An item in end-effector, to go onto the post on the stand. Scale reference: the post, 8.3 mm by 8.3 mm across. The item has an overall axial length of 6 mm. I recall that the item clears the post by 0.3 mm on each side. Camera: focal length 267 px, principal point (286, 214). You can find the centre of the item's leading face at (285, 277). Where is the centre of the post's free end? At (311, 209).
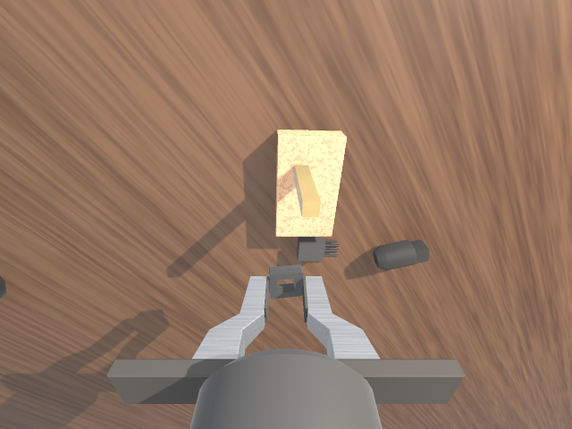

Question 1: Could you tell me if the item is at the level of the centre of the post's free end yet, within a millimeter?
no

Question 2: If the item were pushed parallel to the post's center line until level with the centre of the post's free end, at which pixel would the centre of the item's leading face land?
(284, 267)

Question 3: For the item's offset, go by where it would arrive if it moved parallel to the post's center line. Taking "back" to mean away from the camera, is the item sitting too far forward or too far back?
too far back

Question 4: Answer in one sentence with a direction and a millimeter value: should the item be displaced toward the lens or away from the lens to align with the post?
It should be displaced 33 mm toward the lens.

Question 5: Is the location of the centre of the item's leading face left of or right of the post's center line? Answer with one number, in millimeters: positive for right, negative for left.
-17

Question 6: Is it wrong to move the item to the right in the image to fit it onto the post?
No

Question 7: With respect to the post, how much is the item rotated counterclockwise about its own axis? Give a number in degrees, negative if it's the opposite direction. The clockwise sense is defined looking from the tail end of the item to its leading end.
2

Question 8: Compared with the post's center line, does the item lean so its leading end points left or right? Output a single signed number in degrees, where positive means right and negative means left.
-4

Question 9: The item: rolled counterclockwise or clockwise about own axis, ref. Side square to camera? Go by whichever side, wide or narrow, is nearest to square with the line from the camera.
clockwise
